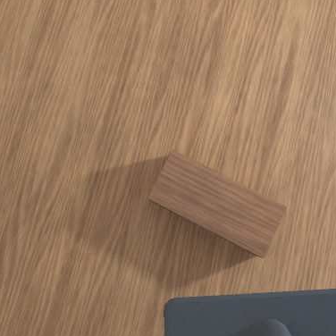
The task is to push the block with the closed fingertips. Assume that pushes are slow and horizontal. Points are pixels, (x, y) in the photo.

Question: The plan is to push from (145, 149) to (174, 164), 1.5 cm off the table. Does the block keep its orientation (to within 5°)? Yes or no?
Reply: Yes
